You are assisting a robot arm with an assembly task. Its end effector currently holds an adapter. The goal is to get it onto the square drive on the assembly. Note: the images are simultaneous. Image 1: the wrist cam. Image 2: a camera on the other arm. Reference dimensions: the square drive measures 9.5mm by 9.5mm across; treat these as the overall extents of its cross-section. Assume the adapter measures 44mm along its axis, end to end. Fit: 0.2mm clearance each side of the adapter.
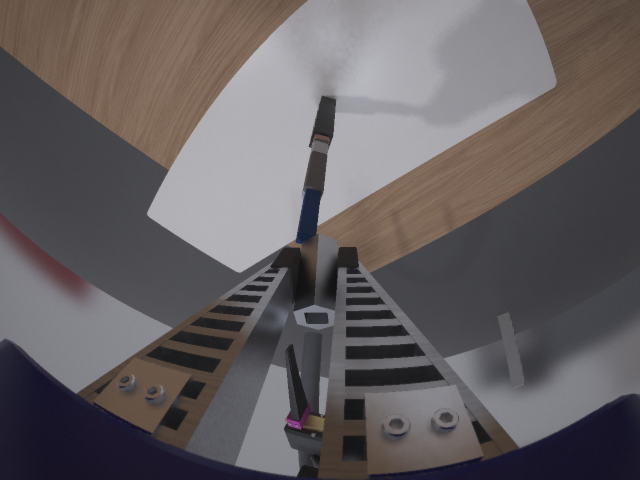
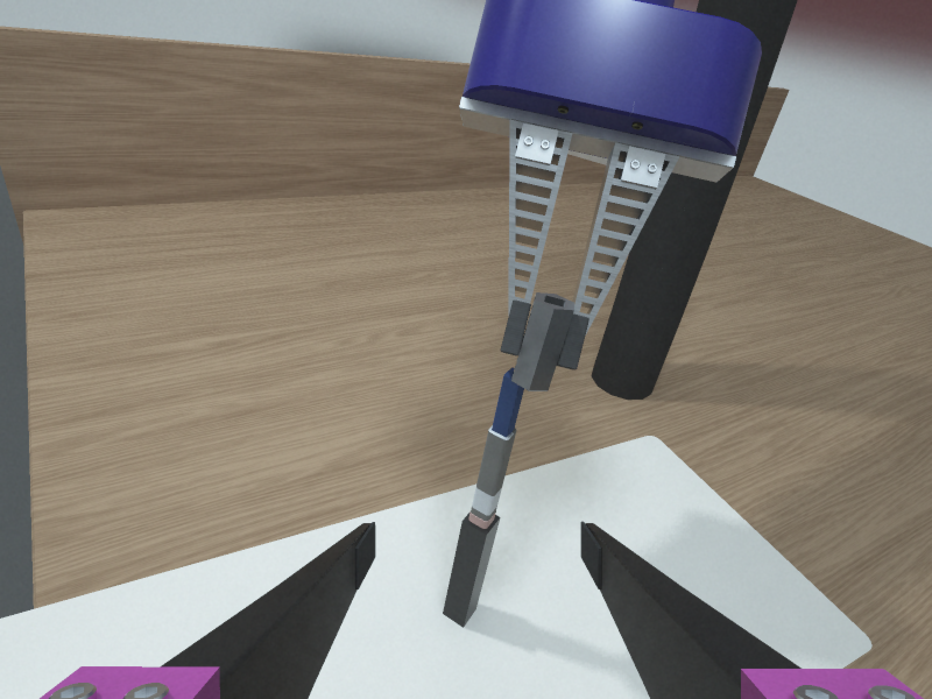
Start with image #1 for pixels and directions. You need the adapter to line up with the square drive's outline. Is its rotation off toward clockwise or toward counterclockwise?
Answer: It's off toward counterclockwise.
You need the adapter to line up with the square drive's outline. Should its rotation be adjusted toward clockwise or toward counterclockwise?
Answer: It should be adjusted toward clockwise.
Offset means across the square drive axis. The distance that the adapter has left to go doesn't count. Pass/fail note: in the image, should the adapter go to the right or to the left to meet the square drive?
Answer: To the left
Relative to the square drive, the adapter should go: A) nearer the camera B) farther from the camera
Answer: A
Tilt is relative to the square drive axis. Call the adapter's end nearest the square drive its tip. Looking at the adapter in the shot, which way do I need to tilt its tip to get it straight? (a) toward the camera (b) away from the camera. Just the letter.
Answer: a
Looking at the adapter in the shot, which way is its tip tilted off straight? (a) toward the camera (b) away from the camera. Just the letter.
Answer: b
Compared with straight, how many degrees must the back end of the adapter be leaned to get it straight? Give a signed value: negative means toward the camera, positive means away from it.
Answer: +8°
